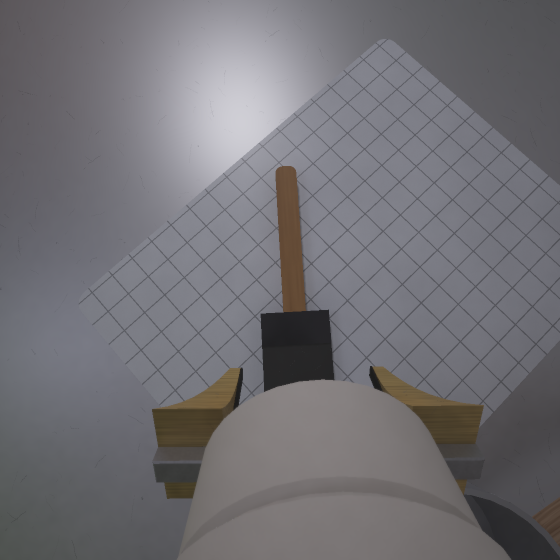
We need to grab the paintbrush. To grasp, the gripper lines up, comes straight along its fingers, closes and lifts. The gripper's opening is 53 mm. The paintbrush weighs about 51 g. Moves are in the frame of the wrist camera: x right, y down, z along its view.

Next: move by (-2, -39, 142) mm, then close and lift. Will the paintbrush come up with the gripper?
Yes
